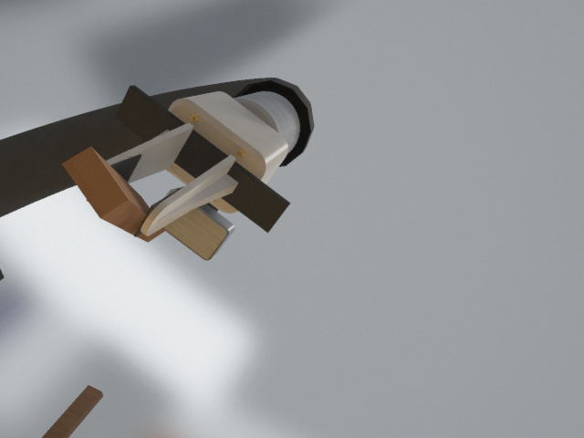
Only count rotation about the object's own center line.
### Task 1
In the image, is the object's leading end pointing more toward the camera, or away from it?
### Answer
toward
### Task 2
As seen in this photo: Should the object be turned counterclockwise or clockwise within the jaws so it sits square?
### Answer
counterclockwise
